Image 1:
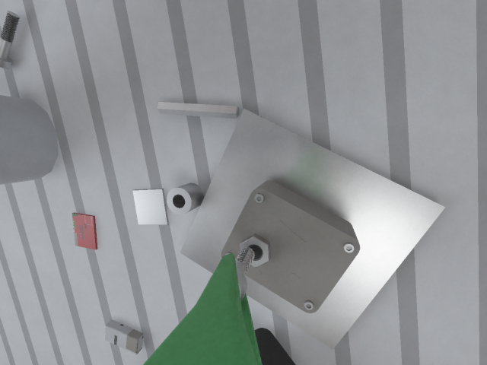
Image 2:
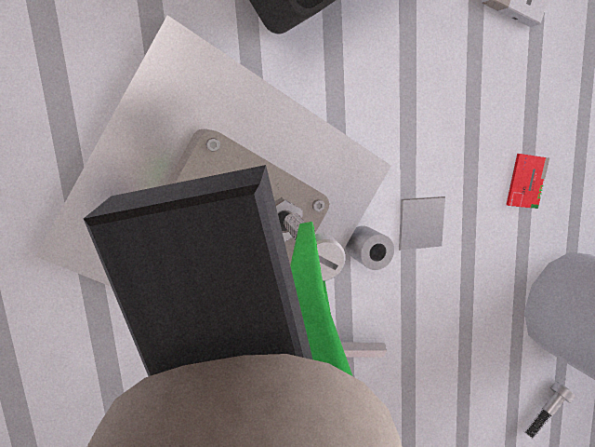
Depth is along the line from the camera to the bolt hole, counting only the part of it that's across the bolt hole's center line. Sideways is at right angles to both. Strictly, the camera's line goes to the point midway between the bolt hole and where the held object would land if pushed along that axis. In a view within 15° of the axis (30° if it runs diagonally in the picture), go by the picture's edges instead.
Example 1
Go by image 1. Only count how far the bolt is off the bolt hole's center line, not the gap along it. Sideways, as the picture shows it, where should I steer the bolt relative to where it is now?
Further right

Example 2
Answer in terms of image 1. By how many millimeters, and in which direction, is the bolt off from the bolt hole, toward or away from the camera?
2 mm away from the camera

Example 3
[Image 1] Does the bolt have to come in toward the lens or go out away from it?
in

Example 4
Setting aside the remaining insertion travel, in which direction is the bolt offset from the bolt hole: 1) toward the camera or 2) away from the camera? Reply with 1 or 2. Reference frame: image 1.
2

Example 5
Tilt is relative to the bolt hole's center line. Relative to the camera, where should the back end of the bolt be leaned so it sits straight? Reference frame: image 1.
Away from the camera

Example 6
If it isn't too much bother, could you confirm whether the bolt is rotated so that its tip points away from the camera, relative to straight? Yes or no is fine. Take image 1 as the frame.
Yes

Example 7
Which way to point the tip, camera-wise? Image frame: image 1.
Toward the camera.
